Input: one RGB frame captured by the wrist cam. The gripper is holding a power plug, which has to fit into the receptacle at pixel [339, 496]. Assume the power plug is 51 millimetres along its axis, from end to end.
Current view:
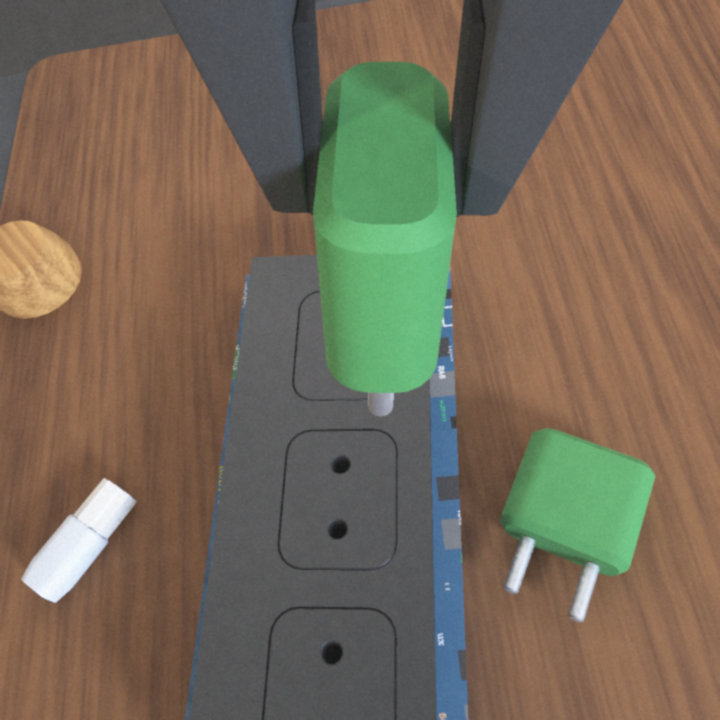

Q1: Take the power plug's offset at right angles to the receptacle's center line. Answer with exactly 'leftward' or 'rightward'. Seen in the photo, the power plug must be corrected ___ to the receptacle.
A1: leftward

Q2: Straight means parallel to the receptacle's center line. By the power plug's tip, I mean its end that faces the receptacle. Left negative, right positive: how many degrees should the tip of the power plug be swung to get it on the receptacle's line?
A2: 7°

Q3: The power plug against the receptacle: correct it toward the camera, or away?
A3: away

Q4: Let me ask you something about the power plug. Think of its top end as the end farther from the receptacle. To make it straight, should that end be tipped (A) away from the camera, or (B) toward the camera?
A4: B

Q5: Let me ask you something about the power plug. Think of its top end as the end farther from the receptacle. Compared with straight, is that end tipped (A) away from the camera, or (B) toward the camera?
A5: A

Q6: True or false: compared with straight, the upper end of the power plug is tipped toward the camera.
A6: False
